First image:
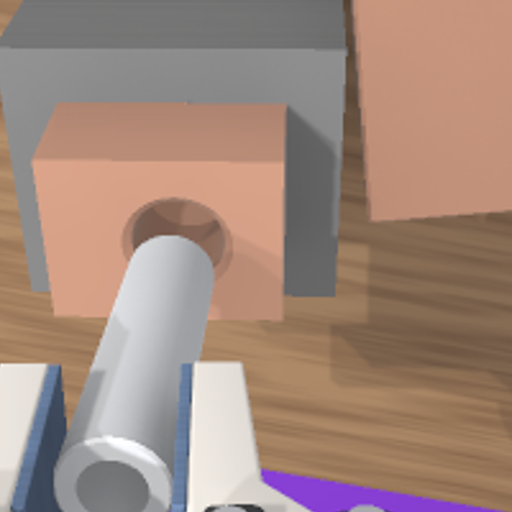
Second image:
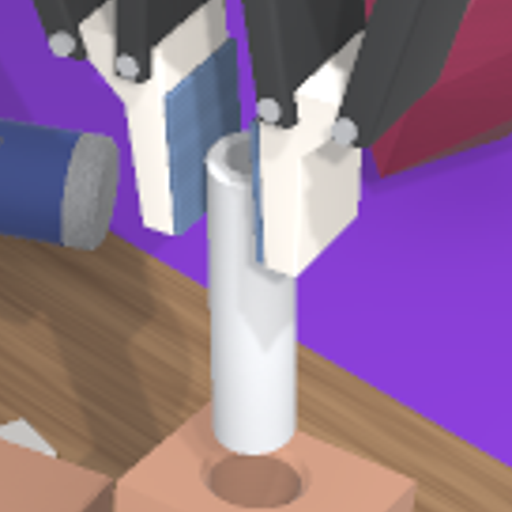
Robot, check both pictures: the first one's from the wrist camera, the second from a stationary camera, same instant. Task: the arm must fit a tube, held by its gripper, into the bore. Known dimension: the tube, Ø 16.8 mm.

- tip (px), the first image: (171, 275)
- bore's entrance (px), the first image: (177, 246)
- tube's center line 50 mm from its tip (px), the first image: (133, 416)
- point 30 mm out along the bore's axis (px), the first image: (160, 335)
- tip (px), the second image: (254, 425)
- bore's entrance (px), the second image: (255, 474)
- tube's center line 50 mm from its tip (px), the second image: (251, 234)
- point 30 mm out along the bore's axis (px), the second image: (267, 354)
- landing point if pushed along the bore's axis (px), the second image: (249, 479)
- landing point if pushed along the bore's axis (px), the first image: (178, 237)

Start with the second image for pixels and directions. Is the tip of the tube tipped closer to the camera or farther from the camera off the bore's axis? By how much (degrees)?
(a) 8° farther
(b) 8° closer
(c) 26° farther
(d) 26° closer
a

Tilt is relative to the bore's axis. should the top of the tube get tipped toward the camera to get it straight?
no

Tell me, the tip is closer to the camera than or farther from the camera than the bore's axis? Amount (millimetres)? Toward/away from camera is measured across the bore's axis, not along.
closer, 2 mm

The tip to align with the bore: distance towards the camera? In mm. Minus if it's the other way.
-2

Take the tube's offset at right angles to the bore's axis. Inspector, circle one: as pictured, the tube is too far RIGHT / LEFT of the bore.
Left

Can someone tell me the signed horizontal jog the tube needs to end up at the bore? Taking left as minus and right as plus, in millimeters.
+1 mm

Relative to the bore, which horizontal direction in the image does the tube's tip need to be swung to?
Left
